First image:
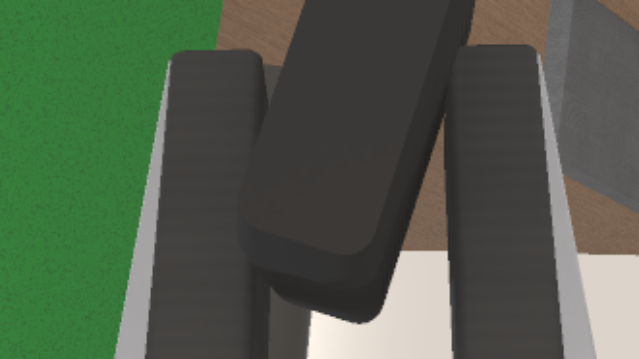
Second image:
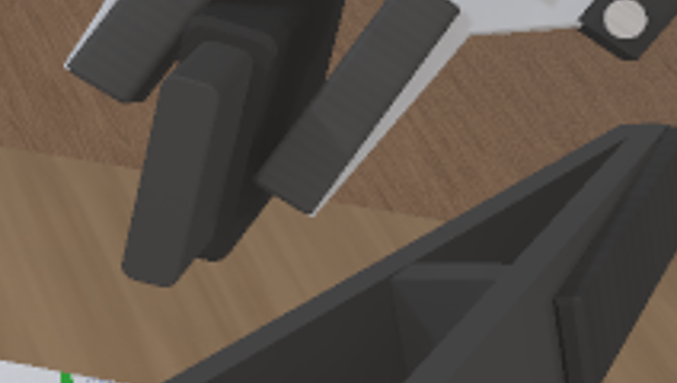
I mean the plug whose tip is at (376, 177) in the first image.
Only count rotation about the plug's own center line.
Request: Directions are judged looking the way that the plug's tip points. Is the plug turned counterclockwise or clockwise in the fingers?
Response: clockwise
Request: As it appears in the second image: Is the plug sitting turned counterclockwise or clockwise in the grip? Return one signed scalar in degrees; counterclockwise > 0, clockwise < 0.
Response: 19
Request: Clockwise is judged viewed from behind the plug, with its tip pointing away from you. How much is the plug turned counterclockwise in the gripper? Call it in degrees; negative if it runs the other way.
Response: -19
